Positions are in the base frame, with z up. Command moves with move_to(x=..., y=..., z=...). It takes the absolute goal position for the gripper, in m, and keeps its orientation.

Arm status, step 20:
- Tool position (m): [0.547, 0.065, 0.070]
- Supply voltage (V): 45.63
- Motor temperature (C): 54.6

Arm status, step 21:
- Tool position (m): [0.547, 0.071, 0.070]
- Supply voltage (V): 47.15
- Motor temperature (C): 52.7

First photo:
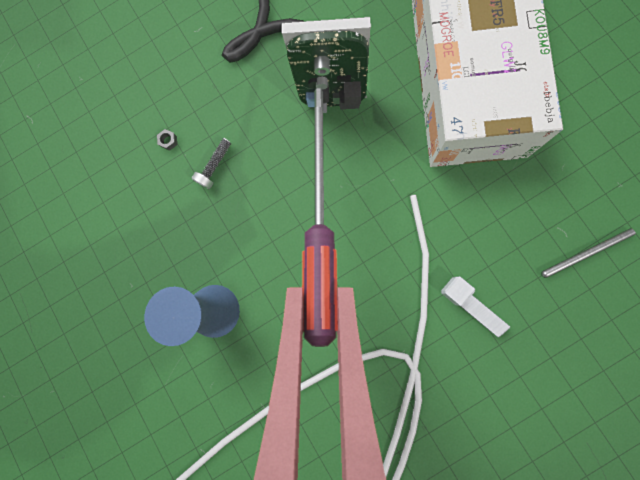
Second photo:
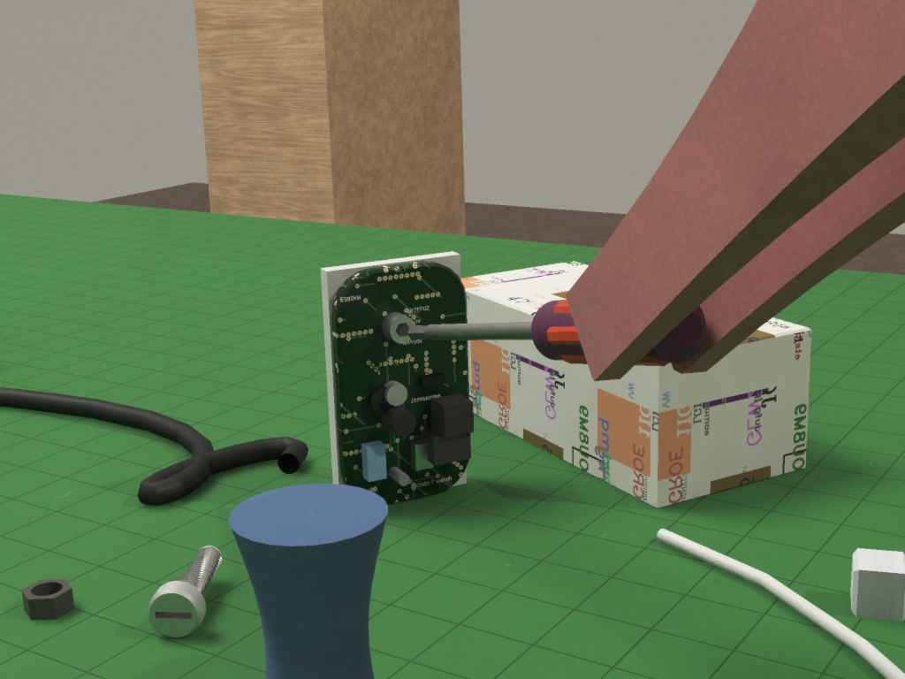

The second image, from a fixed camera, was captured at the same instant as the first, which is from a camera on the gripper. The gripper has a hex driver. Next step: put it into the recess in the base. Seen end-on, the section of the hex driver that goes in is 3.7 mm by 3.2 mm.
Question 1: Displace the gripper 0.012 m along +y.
move_to(x=0.547, y=0.083, z=0.070)
